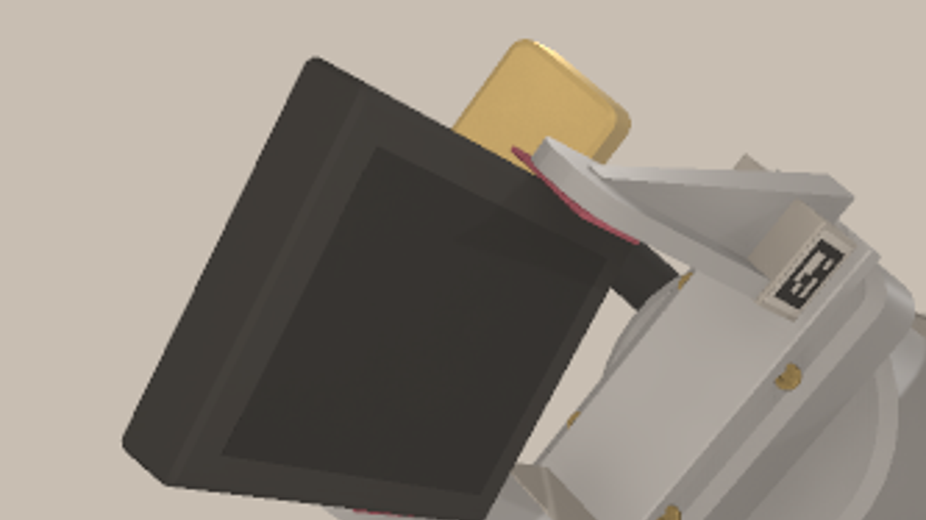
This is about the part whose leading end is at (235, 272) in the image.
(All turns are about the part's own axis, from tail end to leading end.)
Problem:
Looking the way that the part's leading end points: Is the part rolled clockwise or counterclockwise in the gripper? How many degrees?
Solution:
Clockwise, 12°
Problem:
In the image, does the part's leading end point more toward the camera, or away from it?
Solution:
Toward
